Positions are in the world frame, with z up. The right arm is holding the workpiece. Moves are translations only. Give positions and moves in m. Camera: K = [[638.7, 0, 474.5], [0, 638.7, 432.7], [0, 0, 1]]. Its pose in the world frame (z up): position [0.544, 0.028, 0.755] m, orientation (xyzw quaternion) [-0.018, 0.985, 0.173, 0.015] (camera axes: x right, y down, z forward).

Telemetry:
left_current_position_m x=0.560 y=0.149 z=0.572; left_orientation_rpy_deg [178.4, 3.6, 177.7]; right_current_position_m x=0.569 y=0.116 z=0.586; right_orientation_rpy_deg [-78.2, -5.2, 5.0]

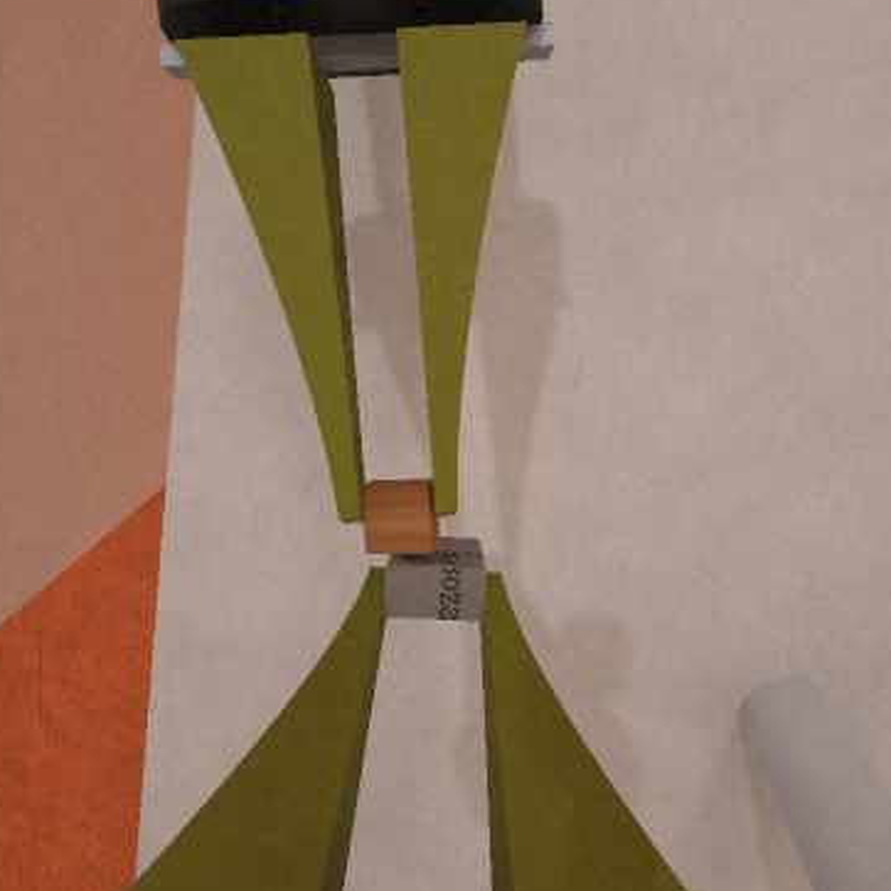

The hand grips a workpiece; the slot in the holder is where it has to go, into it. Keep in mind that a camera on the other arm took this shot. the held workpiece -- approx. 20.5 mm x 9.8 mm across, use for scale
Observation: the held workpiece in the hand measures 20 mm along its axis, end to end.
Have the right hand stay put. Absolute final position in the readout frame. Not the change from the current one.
x=0.569 y=0.116 z=0.586
